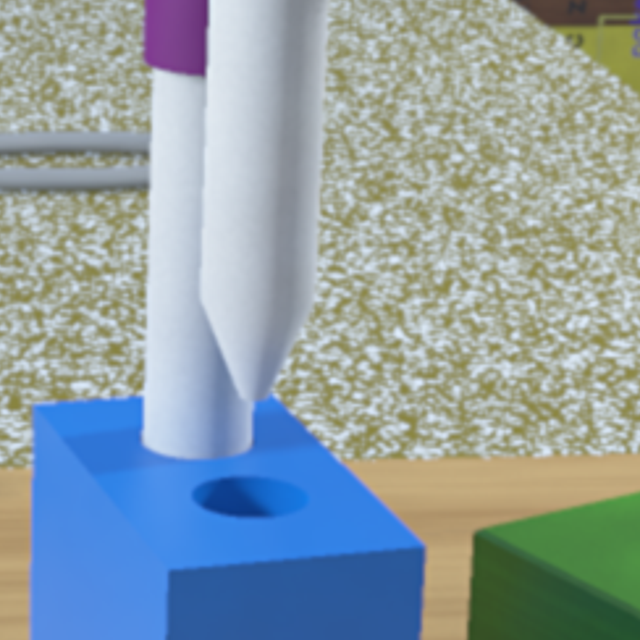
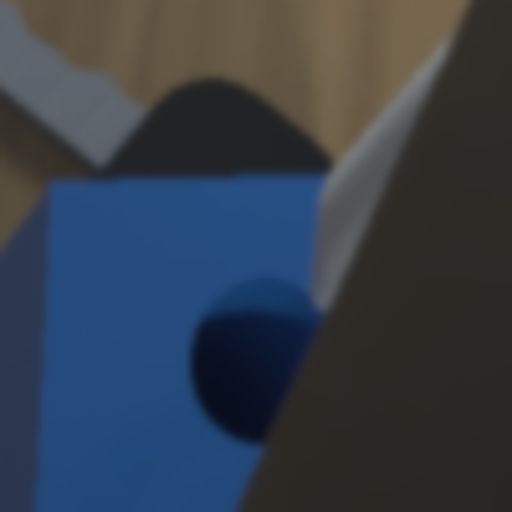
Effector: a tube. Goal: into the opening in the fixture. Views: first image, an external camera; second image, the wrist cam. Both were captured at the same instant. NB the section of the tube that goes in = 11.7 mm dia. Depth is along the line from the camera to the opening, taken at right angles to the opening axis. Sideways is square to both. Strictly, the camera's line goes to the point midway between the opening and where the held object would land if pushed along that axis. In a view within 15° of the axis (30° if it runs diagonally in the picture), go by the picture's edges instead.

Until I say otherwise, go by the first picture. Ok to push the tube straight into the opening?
Yes. It's lined up and straight, so slide it straight in.

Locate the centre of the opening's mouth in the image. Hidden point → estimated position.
(250, 496)

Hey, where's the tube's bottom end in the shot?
(254, 396)

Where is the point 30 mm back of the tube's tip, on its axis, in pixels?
(265, 111)

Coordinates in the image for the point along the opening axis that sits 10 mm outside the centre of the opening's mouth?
(253, 405)

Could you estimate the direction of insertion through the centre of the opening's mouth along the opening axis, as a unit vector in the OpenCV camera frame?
[-0.02, 0.94, 0.33]

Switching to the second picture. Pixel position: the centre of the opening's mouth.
(264, 358)

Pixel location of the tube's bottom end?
(328, 290)

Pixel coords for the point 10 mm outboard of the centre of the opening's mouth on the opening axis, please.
(322, 296)

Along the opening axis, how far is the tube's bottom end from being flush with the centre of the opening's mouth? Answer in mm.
11 mm

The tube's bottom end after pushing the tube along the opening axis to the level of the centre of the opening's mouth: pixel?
(264, 358)

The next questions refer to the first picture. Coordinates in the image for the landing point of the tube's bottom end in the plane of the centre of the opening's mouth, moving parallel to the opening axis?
(250, 496)

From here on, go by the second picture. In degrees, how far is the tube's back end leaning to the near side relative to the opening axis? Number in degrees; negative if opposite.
0

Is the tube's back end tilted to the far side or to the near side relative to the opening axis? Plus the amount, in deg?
0°
